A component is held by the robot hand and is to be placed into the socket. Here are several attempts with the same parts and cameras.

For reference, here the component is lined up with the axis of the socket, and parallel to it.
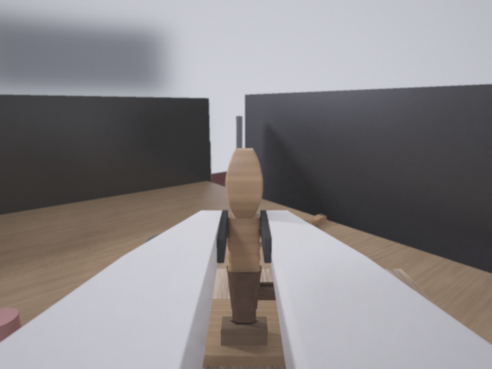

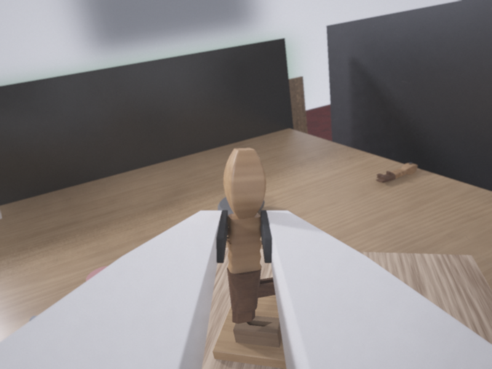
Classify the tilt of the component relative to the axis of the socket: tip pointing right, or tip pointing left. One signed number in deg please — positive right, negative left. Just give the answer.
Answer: -10
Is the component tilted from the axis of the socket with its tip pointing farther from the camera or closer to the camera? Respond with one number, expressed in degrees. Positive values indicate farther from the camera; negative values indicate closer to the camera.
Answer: -9
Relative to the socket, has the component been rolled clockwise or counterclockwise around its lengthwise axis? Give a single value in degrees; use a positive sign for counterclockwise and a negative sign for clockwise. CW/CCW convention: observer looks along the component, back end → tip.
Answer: 33
